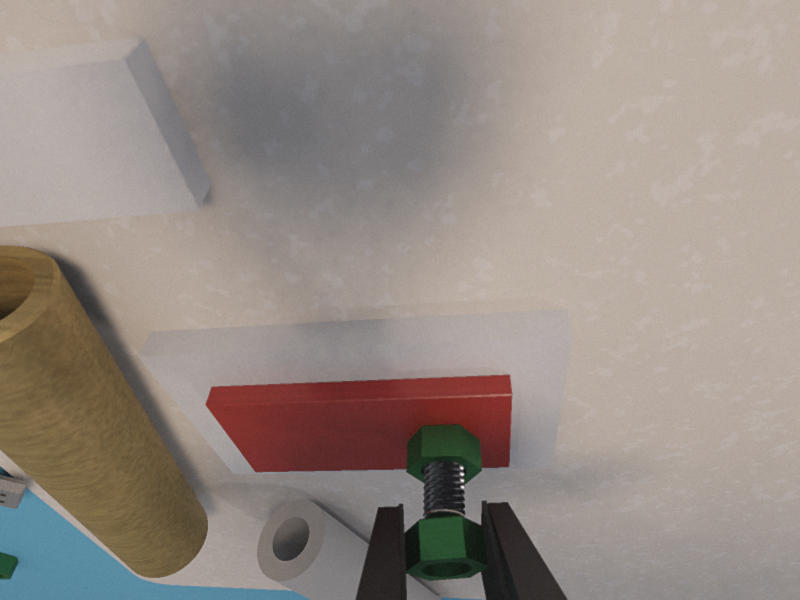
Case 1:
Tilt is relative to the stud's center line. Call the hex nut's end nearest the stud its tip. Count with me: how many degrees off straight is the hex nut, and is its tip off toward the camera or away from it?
2 degrees, toward the camera.
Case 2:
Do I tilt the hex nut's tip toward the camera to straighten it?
No.
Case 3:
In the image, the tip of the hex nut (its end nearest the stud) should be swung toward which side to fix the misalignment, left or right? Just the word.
right
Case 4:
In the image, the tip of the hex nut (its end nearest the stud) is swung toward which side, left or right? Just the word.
left
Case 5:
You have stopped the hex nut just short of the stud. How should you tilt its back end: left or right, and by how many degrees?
Left, 4°
